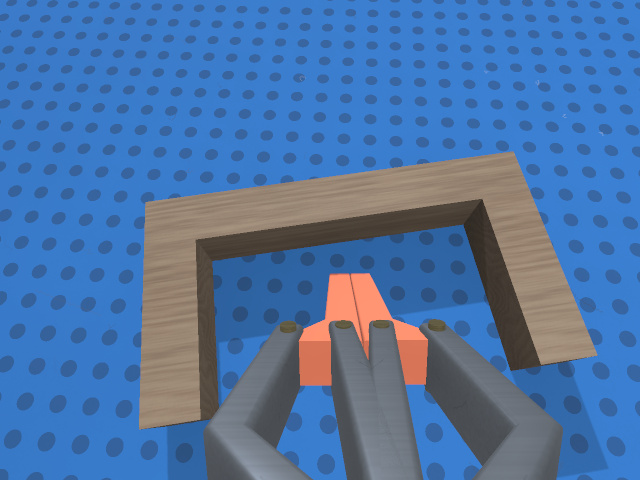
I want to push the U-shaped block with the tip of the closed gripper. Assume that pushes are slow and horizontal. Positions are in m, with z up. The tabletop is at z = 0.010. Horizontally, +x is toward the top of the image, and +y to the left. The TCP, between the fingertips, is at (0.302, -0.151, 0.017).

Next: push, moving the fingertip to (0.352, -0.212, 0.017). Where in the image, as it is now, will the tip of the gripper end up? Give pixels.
(481, 183)

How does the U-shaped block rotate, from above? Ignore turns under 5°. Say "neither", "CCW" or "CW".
CCW

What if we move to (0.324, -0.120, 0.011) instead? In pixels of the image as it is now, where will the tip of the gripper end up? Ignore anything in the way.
(278, 245)

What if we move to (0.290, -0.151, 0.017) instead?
(350, 317)

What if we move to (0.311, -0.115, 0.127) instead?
(167, 53)
